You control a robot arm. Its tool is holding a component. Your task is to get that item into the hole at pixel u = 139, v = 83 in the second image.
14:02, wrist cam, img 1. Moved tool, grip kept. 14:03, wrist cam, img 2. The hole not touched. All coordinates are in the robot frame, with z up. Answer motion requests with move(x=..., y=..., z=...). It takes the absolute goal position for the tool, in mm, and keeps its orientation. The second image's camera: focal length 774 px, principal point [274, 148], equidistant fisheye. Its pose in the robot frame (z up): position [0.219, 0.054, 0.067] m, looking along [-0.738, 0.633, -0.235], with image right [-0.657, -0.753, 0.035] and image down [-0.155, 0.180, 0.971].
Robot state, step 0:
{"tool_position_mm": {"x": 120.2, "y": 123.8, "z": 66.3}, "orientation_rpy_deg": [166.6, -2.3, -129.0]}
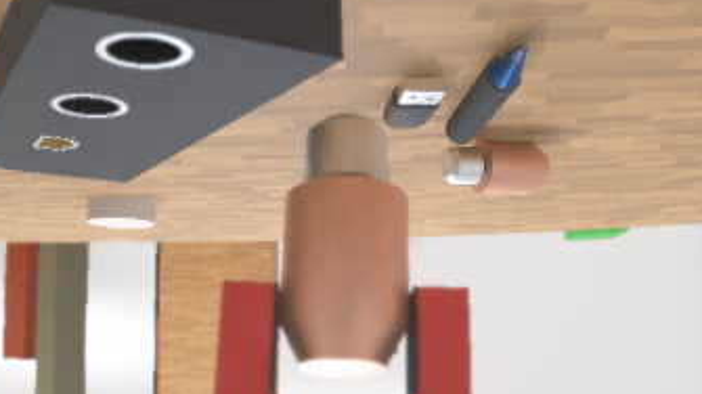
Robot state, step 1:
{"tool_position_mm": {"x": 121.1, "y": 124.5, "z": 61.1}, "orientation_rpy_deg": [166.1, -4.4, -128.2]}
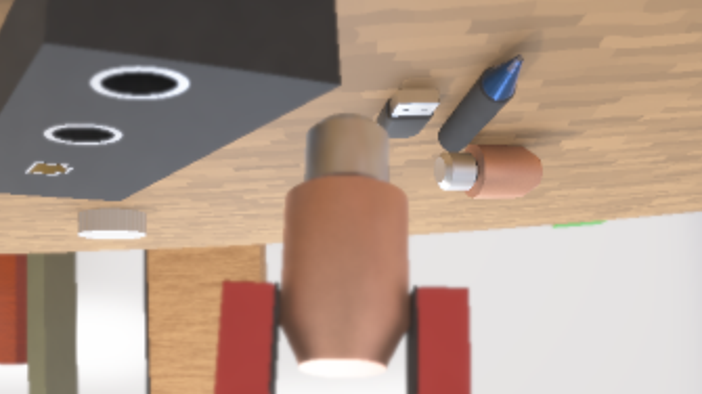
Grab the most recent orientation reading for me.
[166.1, -4.4, -128.2]
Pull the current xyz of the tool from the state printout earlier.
{"x": 121.1, "y": 124.5, "z": 61.1}
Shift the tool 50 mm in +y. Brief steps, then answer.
Now at {"x": 121.1, "y": 124.5, "z": 61.1}
Move by {"x": 0.0, "y": 50.0, "z": 0.0}
x: 121.1 + 0.0 = 121.1
y: 124.5 + 50.0 = 174.5
z: 61.1 + 0.0 = 61.1
Final answer: move(x=121.1, y=174.5, z=61.1)
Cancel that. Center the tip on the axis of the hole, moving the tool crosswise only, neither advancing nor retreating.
move(x=143.7, y=153.1, z=61.1)
